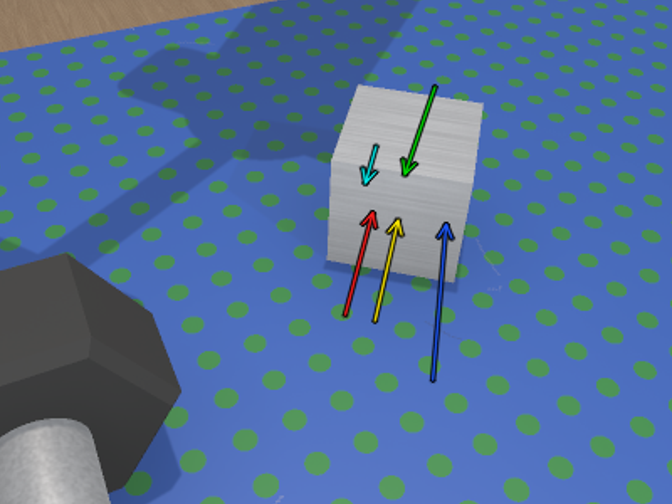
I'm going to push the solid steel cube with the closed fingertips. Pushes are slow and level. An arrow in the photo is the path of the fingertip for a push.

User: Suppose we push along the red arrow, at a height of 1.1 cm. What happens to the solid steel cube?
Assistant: It slides, and turns clockwise by about 15° (seen from above).
